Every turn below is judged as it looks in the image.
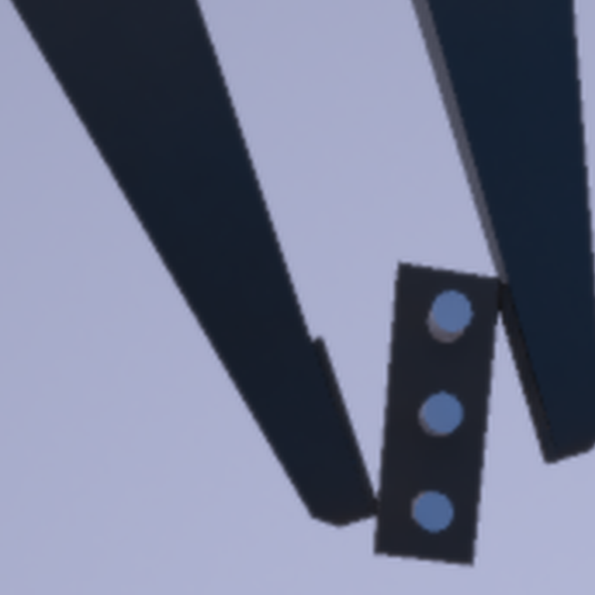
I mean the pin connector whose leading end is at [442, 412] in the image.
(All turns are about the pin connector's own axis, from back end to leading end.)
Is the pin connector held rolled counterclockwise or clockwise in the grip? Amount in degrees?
Clockwise, 24°

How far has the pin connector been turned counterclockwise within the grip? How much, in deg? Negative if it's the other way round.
-24
